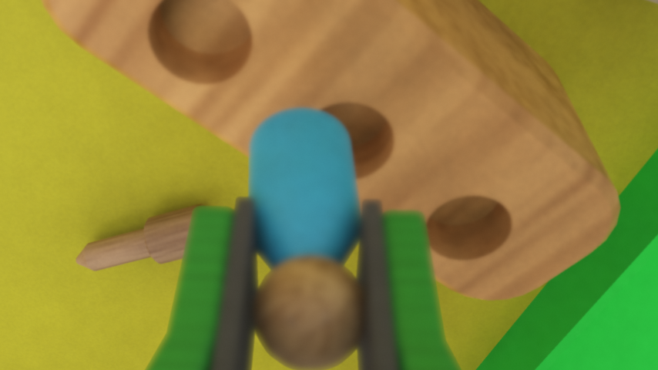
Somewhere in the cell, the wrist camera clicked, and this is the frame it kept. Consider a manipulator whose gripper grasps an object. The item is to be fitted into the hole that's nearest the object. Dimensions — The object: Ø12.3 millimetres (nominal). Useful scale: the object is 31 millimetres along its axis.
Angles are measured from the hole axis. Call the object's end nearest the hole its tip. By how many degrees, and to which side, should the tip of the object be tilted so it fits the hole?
3.4° to the right

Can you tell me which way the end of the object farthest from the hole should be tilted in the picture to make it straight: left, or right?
Left

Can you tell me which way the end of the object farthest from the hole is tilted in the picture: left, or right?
Right

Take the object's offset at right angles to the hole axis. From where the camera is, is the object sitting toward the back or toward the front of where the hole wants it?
front

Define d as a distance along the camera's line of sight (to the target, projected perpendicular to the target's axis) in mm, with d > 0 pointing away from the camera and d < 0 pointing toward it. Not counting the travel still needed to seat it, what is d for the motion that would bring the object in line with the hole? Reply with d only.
6

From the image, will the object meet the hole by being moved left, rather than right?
No

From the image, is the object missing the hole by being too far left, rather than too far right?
Yes

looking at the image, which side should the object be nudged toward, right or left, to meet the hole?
right

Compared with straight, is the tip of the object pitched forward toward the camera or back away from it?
The tip is pitched forward toward the camera.
